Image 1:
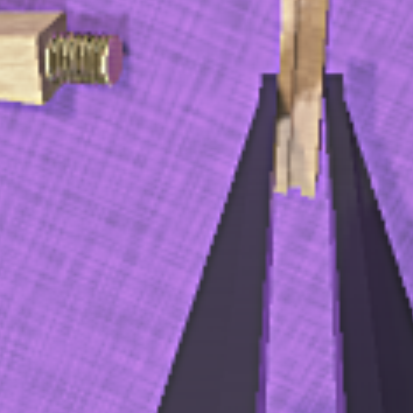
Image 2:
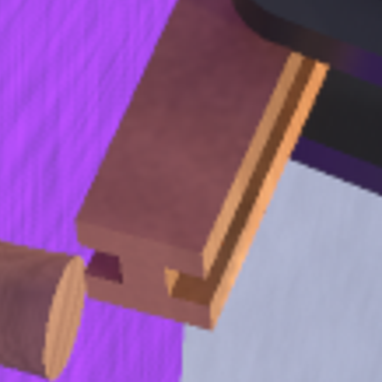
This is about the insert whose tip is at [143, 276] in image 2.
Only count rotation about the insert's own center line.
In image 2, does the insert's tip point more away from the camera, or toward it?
toward
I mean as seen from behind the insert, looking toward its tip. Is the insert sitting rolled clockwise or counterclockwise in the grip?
clockwise
